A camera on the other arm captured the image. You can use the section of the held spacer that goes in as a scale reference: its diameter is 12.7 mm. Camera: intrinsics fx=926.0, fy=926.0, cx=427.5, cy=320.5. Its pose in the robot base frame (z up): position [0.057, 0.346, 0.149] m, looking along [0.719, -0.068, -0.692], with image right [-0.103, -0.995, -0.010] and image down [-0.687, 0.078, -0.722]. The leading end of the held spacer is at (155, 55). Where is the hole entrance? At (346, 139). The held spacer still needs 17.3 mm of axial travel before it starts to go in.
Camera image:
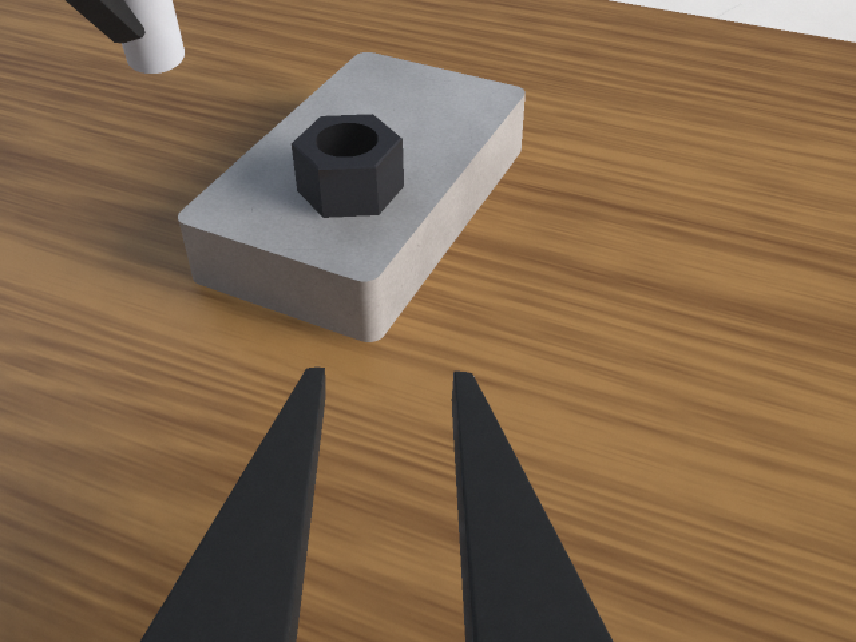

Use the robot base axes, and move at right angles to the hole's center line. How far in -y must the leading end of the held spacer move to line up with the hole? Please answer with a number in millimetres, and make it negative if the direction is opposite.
41

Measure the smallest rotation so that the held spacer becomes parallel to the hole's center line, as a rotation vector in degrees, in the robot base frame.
[0, 11, 0]

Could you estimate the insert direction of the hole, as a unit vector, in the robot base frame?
[0.00, 0.00, -1.00]

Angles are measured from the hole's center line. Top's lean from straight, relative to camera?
11° toward the camera.

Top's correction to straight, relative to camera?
11° away from the camera.

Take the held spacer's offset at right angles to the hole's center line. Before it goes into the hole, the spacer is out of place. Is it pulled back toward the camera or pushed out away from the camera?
Pushed out

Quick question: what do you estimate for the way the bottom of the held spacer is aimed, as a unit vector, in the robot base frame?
[0.19, 0.00, -0.98]

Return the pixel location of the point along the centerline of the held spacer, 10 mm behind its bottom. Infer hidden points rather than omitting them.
(145, 17)

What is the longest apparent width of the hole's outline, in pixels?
63 px

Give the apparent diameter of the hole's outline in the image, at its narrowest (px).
34 px

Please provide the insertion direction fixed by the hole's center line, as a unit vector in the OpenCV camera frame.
[0.01, 0.72, 0.69]

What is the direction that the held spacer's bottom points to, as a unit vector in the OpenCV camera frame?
[-0.01, 0.58, 0.81]

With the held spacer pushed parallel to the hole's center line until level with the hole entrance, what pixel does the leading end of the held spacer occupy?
(171, 122)
